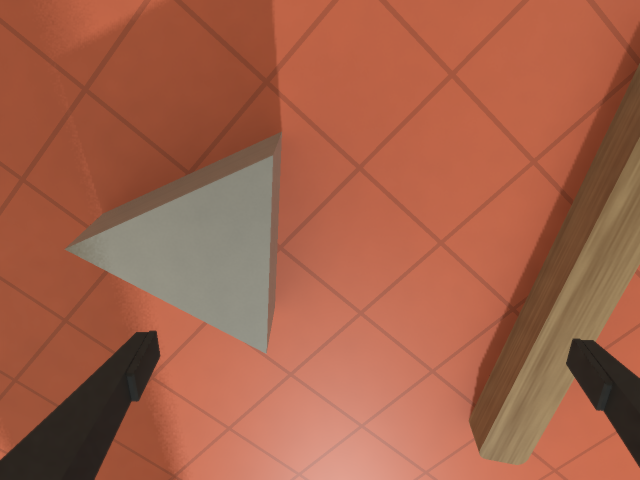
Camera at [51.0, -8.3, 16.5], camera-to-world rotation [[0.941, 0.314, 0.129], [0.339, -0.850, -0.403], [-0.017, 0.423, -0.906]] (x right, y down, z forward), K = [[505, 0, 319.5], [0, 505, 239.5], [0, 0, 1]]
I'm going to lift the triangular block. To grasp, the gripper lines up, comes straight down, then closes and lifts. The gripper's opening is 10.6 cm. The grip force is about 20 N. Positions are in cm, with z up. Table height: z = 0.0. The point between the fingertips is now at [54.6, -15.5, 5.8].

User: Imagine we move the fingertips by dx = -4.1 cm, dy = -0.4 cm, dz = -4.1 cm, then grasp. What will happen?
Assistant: It's held firmly, and lifts cleanly.

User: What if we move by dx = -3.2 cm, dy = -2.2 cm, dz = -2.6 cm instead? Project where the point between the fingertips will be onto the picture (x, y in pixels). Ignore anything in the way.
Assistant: [237, 320]

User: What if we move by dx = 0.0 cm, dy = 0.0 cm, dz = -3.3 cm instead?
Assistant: [356, 283]

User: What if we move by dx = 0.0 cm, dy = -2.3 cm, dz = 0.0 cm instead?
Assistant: [331, 411]

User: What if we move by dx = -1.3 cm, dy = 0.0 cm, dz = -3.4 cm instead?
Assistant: [318, 269]
